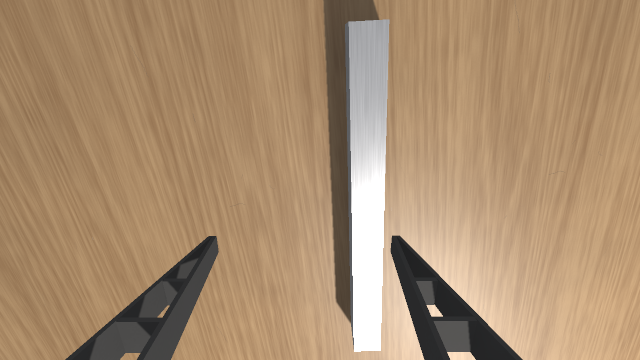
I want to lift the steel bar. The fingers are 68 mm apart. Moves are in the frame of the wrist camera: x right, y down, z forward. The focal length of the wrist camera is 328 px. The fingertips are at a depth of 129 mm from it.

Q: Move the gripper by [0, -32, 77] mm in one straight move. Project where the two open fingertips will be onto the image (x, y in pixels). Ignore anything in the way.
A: [255, 168] and [364, 168]

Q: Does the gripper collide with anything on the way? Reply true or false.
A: true

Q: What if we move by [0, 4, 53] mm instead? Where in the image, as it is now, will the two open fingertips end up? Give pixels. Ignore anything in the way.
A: [247, 233] and [370, 232]

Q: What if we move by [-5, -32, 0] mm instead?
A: [205, 161] and [378, 161]

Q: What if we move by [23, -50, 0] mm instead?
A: [276, 117] and [449, 116]

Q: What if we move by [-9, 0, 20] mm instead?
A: [212, 235] and [362, 234]
